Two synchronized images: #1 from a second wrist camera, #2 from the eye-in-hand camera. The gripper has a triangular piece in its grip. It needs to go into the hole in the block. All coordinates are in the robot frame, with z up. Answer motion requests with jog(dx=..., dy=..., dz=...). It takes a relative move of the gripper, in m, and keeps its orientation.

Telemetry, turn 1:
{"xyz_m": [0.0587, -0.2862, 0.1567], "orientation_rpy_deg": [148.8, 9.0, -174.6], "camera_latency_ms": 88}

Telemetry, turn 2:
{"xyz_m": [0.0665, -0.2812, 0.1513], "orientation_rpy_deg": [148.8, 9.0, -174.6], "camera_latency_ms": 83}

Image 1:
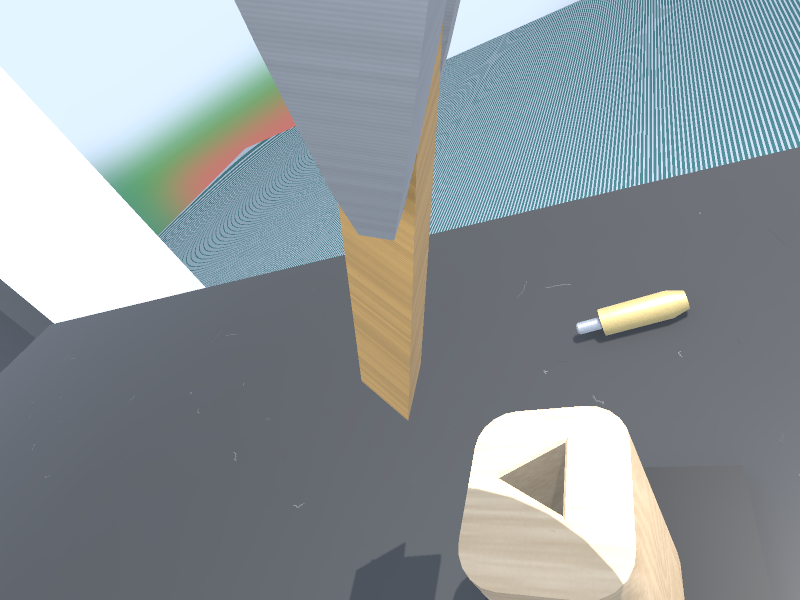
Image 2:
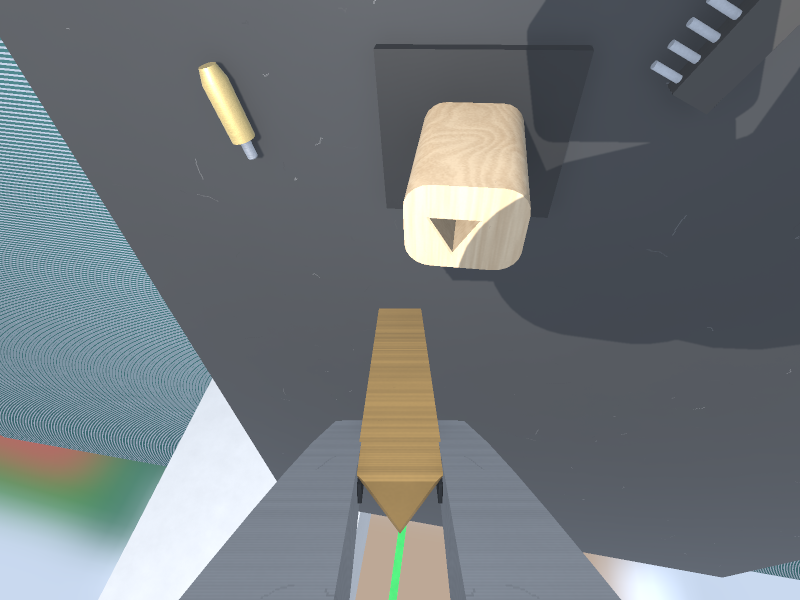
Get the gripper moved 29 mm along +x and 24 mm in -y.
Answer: jog(dx=0.0290, dy=-0.0240, dz=0.0000)

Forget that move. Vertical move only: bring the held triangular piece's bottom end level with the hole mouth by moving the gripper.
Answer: jog(dx=0.0000, dy=0.0000, dz=-0.0132)

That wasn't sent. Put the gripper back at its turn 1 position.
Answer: jog(dx=-0.0078, dy=-0.0050, dz=0.0054)
